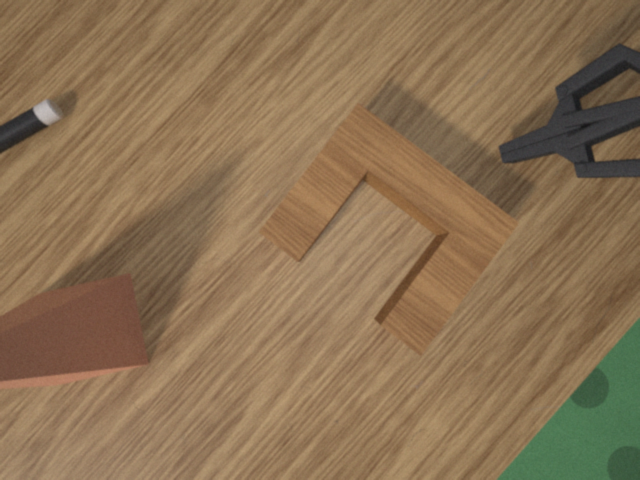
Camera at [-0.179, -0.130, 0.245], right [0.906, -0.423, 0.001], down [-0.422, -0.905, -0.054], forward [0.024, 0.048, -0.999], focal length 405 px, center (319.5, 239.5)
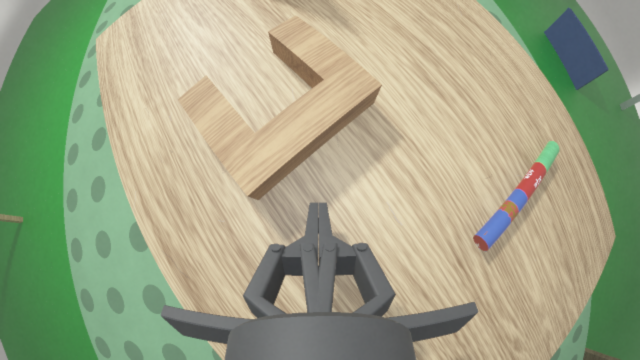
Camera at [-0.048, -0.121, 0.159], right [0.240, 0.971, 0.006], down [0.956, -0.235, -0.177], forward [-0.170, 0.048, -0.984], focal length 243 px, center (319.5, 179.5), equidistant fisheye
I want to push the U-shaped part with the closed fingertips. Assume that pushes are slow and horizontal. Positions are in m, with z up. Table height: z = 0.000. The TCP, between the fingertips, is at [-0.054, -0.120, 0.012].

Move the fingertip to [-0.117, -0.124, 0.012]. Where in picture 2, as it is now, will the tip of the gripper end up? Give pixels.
[289, 121]

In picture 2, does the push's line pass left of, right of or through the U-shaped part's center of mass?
Through it

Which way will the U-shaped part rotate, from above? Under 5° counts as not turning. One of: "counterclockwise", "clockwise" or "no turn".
no turn
